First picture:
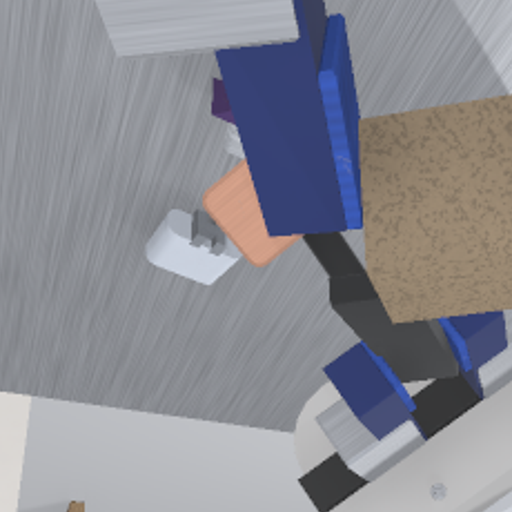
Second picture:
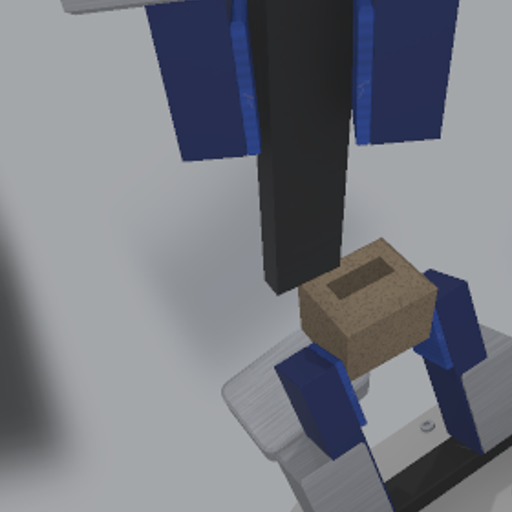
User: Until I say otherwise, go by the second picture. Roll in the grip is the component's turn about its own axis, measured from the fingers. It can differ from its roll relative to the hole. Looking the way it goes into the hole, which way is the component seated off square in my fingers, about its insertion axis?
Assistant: Counterclockwise

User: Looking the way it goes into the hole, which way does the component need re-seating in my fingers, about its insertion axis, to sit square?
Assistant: Clockwise

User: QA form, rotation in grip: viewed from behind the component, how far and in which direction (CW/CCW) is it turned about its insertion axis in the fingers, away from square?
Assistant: 31° CCW

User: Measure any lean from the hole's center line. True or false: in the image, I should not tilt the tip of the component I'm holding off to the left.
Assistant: True

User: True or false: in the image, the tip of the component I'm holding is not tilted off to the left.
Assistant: False

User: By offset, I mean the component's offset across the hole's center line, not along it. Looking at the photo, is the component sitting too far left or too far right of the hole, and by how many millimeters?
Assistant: Too far left, 13.5 mm

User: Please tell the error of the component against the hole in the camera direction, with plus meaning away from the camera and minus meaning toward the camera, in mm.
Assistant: -16.2 mm
